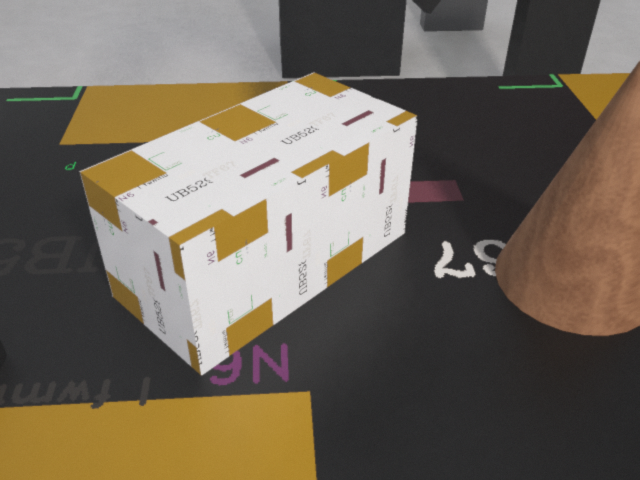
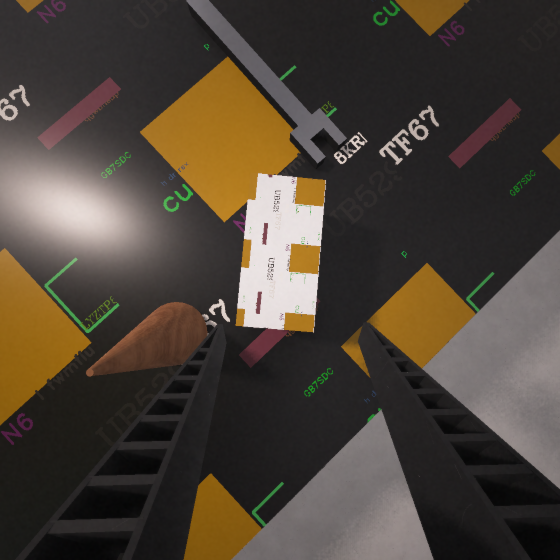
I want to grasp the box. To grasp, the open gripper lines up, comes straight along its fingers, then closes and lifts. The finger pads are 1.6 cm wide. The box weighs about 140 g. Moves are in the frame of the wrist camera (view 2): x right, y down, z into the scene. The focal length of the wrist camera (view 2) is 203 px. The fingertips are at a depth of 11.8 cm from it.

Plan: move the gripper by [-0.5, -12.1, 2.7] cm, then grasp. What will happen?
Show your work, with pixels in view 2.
Open fingertips: [227, 153] and [338, 154]
Their height above the table: 9.3 cm
Way in: clear.
Between the pads: nothing. They close 3.9 cm to the side of it.
Answer: The fingers miss it, and close on air.
